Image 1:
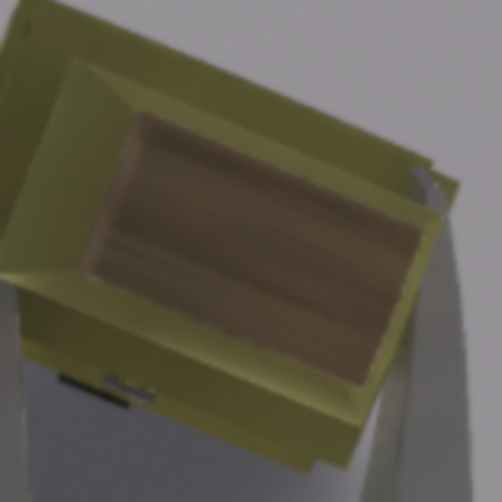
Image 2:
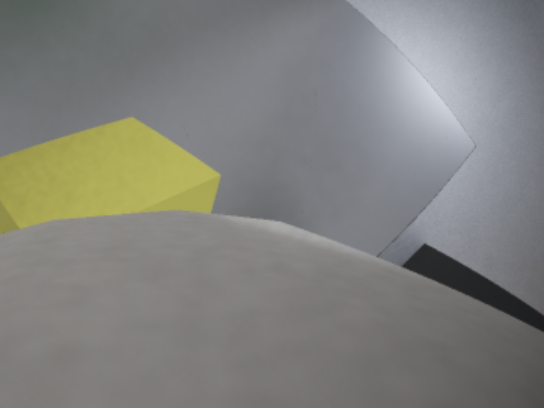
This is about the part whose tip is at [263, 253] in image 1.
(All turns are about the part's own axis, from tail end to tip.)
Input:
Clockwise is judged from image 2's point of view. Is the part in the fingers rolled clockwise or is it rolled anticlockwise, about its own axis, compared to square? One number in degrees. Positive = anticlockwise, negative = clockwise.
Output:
31
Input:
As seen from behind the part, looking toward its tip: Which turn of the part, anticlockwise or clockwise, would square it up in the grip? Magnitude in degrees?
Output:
clockwise, 31°
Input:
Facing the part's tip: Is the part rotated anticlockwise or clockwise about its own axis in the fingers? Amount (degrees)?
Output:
clockwise, 31°
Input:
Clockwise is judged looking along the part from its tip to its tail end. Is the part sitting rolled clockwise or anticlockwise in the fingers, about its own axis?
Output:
clockwise
